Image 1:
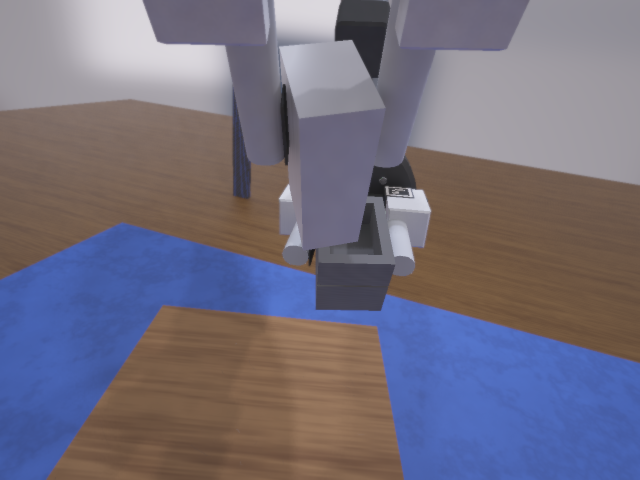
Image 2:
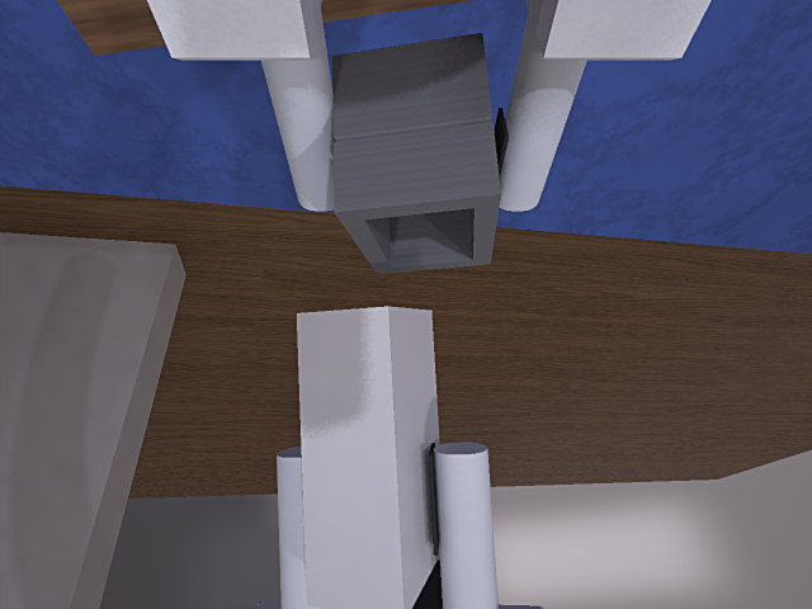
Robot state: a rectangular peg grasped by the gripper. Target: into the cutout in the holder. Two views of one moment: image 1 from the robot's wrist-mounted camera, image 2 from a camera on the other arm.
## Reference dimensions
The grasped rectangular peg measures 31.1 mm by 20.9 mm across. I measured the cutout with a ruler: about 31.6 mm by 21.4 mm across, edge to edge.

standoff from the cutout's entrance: 14 mm
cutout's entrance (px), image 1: (353, 226)
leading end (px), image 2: (371, 311)
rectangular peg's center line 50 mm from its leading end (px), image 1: (326, 104)
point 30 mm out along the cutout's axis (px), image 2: (435, 376)
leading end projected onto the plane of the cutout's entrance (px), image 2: (369, 257)
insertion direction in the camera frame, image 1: [-0.04, 0.69, 0.72]
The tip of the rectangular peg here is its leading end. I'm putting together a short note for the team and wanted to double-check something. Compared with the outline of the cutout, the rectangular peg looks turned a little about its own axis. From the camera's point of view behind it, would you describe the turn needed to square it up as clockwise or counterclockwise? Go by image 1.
Clockwise
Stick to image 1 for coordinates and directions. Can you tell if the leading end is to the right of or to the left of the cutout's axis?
left
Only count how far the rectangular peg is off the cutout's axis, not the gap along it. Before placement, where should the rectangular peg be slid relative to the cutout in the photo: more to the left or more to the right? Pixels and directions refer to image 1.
It should be slid more to the right.
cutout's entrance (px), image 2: (426, 242)
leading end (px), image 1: (321, 213)
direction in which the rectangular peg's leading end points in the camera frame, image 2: [-0.05, -1.00, 0.08]
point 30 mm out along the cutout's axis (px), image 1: (362, 170)
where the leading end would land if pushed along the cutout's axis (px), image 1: (320, 236)
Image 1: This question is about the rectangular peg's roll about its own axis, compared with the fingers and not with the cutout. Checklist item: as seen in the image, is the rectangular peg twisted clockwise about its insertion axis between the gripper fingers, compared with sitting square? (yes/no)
No
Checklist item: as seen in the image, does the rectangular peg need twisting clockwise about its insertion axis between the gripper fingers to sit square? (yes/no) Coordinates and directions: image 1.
Yes
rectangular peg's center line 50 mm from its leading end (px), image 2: (382, 530)
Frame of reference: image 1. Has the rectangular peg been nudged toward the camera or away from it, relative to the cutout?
Toward it
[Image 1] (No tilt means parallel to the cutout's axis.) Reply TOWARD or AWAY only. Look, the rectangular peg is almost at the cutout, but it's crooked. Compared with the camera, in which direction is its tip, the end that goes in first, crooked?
AWAY
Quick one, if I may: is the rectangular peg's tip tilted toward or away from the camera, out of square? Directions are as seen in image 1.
Away
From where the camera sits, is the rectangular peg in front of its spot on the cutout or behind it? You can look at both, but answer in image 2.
behind
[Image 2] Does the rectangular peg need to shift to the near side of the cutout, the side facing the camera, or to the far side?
near
